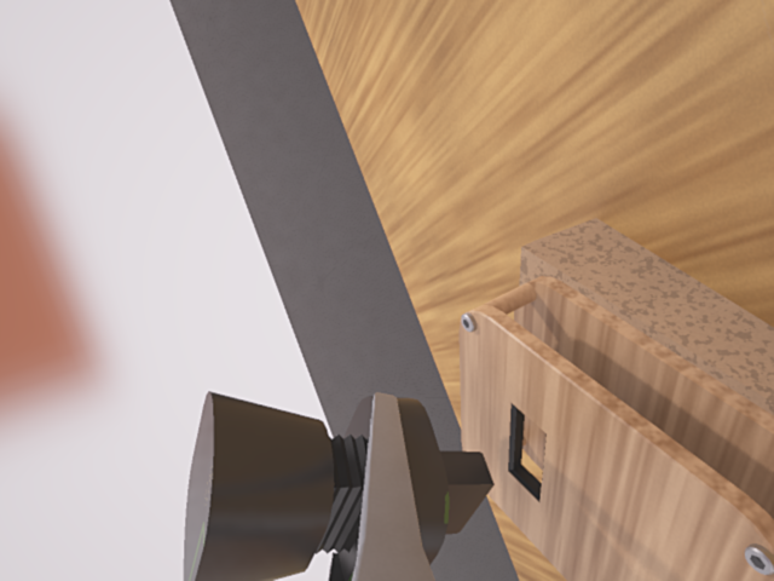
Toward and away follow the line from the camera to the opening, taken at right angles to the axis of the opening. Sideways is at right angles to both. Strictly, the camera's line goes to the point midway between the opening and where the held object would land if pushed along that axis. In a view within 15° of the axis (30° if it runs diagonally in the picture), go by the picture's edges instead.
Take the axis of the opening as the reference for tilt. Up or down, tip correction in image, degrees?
Up 25.6°
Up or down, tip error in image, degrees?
Down 25.6°
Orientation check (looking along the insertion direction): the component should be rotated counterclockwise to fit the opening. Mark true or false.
True
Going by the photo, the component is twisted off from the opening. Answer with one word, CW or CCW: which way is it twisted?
CW
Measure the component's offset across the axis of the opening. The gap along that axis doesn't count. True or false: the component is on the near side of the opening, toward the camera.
False
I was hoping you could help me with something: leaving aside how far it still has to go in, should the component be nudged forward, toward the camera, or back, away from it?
forward
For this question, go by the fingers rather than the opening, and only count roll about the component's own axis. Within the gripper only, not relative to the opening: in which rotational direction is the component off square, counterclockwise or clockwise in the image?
Clockwise
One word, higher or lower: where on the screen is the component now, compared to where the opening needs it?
lower
